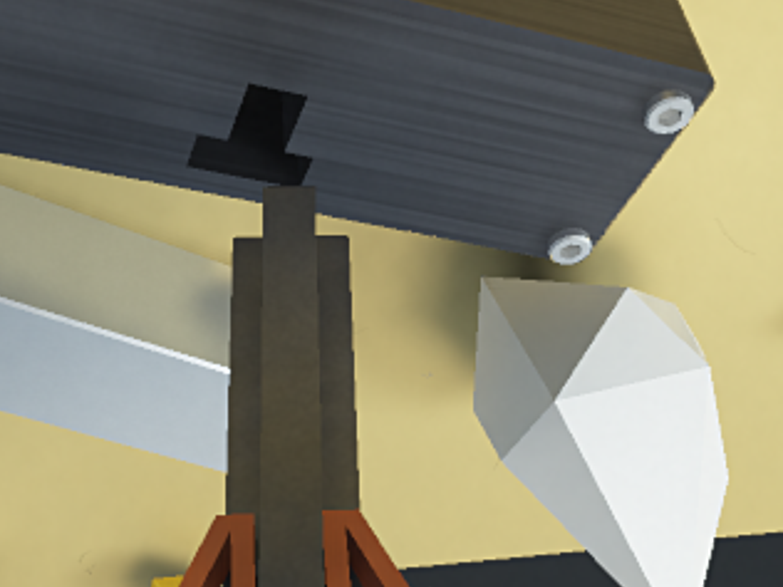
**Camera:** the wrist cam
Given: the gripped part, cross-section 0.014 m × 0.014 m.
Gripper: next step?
Swing the gripped part's back end 2° right and 8° closer to the camera, pivoting on its tip. Twist it 19° clockwise, as seen from its back end. Move the gripped part 3.2 mm left and 2.4 mm farther from the camera. Then guide it straight in.

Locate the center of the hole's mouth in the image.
[260, 135]

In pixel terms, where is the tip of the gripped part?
[290, 218]

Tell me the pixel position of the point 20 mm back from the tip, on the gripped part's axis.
[291, 366]

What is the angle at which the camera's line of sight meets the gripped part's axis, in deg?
54

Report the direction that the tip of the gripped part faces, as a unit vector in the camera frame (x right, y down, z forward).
[0.00, -0.83, 0.55]

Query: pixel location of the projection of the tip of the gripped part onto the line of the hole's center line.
[263, 233]

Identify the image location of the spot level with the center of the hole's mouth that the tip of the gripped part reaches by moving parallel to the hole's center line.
[284, 120]
